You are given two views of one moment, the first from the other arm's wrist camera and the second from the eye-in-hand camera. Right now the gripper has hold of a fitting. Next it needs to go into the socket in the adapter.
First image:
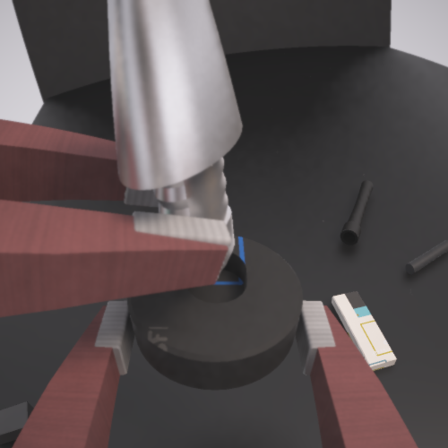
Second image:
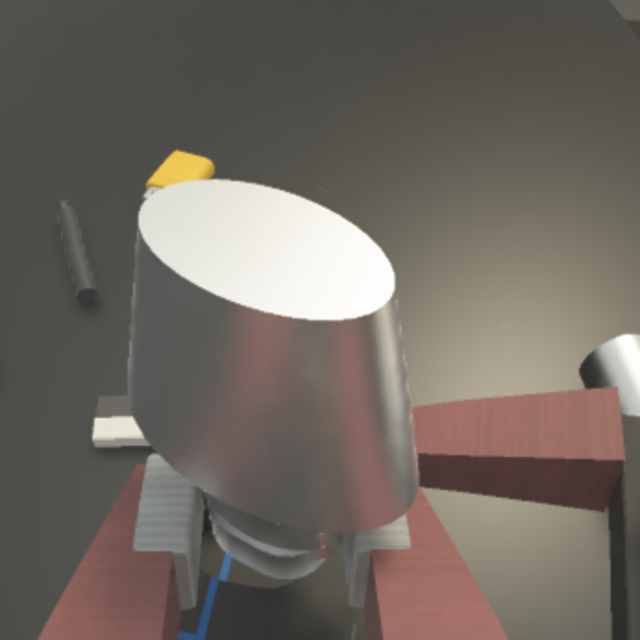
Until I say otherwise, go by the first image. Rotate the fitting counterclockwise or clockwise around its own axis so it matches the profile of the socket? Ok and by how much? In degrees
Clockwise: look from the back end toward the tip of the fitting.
19° counterclockwise
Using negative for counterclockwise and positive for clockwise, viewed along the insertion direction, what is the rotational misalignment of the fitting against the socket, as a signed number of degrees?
+19°
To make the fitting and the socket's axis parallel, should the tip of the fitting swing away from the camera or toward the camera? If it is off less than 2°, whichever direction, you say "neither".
neither
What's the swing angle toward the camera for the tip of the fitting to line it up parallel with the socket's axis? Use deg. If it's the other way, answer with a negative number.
0
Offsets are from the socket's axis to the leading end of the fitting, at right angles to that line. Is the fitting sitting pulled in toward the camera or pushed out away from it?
Pulled in toward the camera, 4.3 mm.
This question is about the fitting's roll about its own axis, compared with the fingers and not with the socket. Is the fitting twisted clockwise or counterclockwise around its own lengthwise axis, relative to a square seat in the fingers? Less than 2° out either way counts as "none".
Clockwise
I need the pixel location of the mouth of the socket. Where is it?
(216,274)
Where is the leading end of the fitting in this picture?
(203,254)
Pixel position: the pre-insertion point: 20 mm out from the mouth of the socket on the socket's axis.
(216,221)
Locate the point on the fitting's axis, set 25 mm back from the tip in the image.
(190,176)
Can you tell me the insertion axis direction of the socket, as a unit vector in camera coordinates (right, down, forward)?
[0.00, 0.64, 0.77]
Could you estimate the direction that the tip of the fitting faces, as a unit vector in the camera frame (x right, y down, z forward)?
[0.11, 0.63, 0.77]
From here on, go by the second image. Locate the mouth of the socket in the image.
(252,540)
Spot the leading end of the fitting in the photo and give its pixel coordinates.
(271,530)
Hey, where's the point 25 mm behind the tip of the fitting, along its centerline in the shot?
(269,462)
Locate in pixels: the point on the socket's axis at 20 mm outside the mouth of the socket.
(250,483)
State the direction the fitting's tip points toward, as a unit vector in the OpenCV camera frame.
[0.02, 0.44, 0.90]
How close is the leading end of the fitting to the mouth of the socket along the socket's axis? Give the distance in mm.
11.7 mm
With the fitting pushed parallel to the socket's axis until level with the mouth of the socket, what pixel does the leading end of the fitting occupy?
(272,561)
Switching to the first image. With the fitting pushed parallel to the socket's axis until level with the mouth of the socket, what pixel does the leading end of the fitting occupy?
(204,284)
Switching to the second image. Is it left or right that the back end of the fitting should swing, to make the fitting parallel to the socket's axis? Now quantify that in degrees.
1° right
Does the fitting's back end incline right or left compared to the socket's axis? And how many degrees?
1° left
